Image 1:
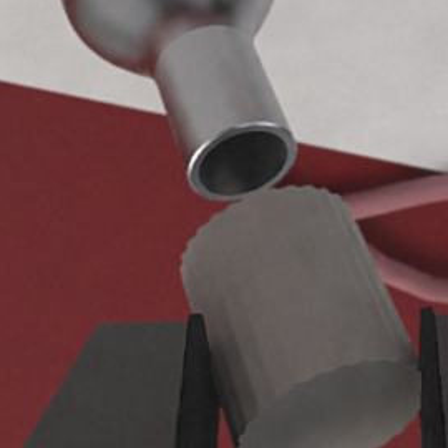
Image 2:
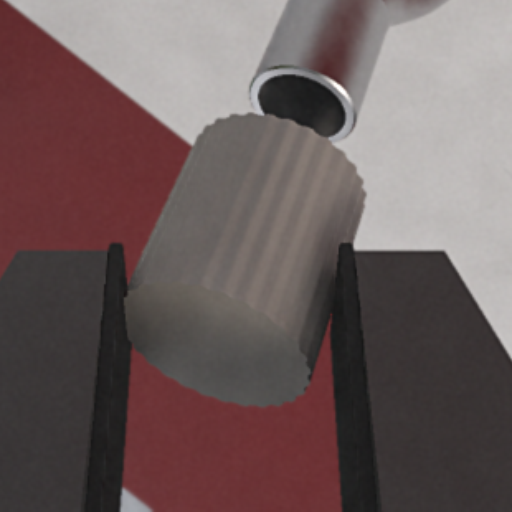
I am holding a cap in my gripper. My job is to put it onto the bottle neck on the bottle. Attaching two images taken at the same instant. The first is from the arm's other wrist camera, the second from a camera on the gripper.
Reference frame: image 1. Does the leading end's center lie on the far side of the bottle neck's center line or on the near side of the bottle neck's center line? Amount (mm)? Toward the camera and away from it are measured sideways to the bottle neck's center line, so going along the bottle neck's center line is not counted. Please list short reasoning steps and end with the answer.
Image 1: leading end at (268, 246), bottle neck at (243, 163)
Image 2: leading end at (278, 176), bottle neck at (301, 107)
Let g be the gap along the axis, d the offset away from image 1's camera, and s the offset to the right in image 1
s ≈ -0.6 mm
In image 1 it looks 7.8 mm out along the axis: 0.78 g + 0.62 d = 7.8
In image 2 it looks 6.6 mm out along the axis: 0.77 g - 0.6 d + 0.21 s = 6.6
Solving: g = 9.4 mm, d = 0.8 mm
Final answer: 0.8 mm to the far side
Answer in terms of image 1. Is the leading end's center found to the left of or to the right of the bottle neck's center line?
Left
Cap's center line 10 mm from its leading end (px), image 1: (303, 339)
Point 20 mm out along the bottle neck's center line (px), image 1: (310, 337)
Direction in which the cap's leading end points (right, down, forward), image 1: [-0.33, -0.63, 0.70]
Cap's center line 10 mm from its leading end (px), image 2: (243, 265)
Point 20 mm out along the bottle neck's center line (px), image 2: (235, 276)
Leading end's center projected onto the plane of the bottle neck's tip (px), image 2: (306, 102)
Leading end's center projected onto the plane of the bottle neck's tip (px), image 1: (239, 171)
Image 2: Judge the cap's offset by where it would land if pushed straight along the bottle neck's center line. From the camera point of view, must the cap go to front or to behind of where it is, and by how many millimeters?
To behind, 1.0 mm
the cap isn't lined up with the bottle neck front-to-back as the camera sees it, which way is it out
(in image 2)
forward, toward the camera
